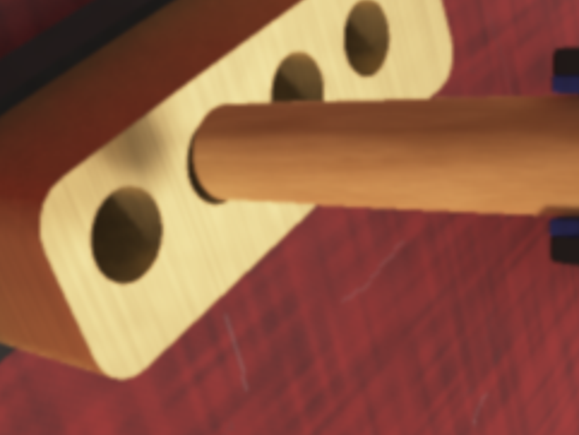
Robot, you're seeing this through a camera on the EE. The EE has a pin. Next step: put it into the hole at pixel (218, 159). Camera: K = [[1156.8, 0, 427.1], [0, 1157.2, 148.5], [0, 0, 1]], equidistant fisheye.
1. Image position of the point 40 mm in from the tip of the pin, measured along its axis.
(487, 154)
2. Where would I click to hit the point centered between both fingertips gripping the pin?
(565, 154)
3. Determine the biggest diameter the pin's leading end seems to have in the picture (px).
71 px
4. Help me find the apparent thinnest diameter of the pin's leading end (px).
51 px
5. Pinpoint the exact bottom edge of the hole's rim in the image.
(214, 205)
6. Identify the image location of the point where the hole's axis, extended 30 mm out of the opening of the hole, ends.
(401, 176)
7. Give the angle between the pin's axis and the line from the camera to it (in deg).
44°
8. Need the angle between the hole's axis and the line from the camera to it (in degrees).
47°
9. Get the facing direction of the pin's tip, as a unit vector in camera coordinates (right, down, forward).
[-0.81, -0.01, 0.58]
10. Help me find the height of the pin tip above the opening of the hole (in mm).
7 mm
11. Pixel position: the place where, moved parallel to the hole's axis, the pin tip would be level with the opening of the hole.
(178, 147)
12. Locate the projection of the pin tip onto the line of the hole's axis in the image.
(259, 163)
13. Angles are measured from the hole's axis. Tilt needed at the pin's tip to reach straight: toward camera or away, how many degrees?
Toward, 3°
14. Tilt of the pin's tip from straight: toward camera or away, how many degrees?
Away, 3°
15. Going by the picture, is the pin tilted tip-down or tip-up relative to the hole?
tip-down
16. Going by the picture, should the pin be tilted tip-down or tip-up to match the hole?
tip-up
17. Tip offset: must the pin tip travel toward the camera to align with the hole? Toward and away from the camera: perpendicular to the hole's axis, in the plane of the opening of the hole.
no
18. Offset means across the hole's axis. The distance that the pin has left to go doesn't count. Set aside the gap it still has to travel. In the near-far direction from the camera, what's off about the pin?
It's too near the camera.
